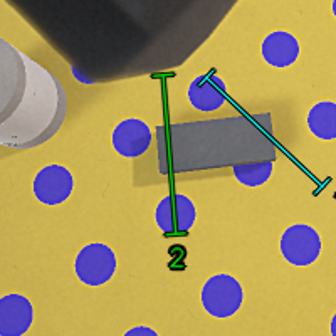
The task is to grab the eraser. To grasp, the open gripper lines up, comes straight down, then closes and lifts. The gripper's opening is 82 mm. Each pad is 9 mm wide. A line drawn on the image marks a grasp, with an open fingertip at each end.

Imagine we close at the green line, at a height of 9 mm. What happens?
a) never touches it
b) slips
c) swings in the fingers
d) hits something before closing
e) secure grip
e
